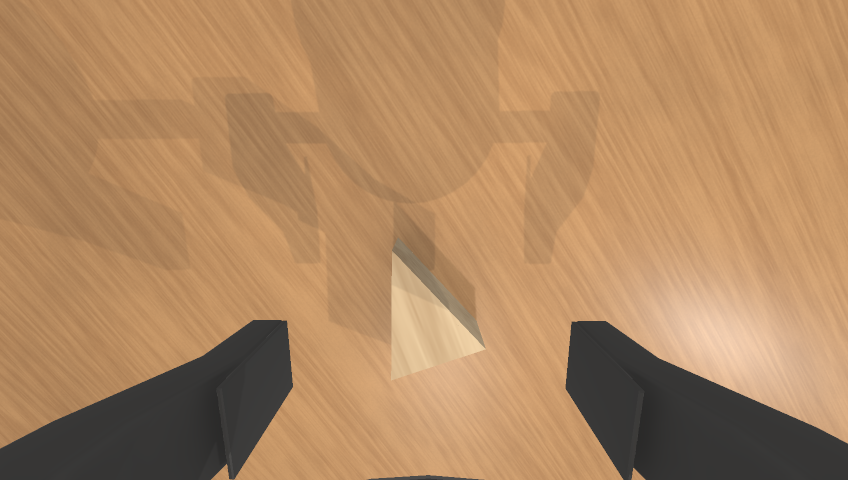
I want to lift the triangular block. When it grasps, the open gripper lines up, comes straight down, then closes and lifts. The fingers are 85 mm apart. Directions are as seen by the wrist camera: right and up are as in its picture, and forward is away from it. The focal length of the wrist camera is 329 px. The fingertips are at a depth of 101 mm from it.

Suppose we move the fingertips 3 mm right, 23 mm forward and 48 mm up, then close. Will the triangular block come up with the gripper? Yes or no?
No
